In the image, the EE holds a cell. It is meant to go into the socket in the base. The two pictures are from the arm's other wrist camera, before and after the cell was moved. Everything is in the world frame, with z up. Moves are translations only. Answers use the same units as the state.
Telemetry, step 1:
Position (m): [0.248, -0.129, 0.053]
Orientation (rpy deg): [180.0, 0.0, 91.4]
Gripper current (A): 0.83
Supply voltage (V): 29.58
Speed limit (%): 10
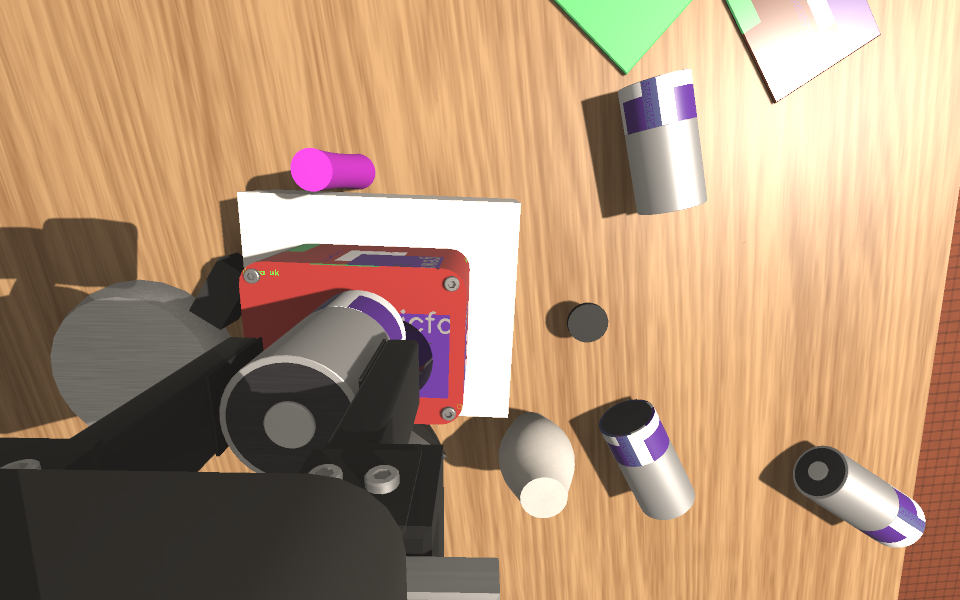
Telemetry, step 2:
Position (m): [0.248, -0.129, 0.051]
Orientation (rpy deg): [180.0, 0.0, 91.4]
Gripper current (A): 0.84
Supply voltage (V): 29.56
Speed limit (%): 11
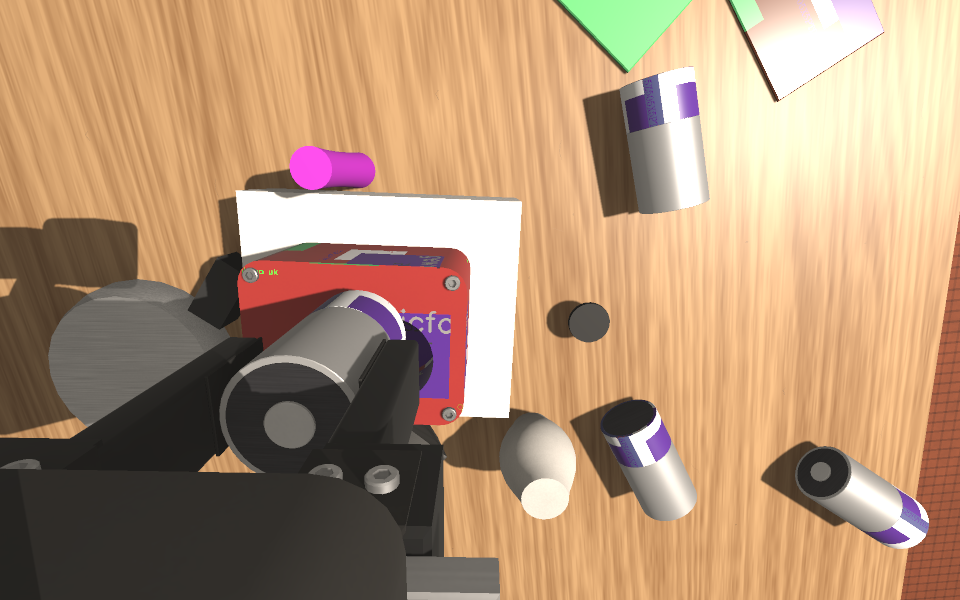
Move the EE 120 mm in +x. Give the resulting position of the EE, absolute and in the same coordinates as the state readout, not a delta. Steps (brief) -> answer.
Now at [0.248, -0.129, 0.051]
Move by [0.120, 0.000, 0.000]
x: 0.248 + 0.120 = 0.368
y: -0.129 + 0.000 = -0.129
z: 0.051 + 0.000 = 0.051
Answer: [0.368, -0.129, 0.051]
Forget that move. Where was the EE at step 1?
[0.248, -0.129, 0.053]
